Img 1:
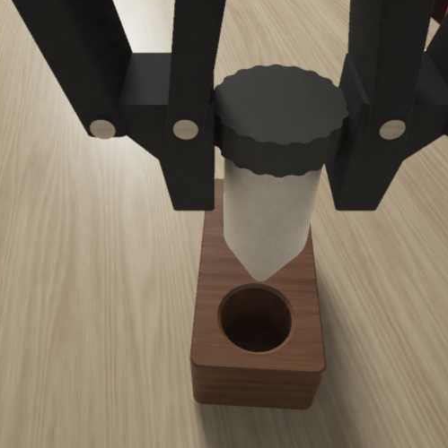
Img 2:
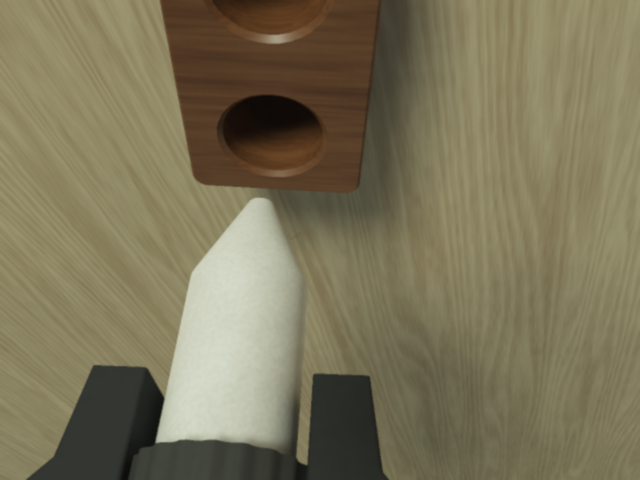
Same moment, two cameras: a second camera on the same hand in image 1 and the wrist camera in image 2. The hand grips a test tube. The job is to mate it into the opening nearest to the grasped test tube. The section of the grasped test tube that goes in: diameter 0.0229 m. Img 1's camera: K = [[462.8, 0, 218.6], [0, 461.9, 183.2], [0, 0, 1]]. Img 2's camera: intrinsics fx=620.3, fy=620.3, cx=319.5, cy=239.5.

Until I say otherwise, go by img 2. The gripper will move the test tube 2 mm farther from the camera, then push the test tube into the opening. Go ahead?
Yes. It's already straight, so go ahead.
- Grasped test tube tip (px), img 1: (260,273)
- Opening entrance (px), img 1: (256,316)
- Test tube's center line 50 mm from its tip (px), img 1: (273,150)
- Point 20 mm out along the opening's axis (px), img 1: (260,283)
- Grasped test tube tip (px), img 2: (261,206)
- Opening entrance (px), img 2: (272,138)
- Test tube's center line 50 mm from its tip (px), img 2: (228,438)
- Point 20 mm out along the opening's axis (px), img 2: (263,201)
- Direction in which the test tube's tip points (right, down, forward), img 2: [0.05, -0.80, 0.60]
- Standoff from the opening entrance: 23 mm
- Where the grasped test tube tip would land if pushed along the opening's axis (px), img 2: (271,133)
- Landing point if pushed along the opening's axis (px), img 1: (255,312)

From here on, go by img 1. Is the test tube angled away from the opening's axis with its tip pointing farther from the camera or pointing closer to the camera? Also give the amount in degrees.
Farther, 1 degree
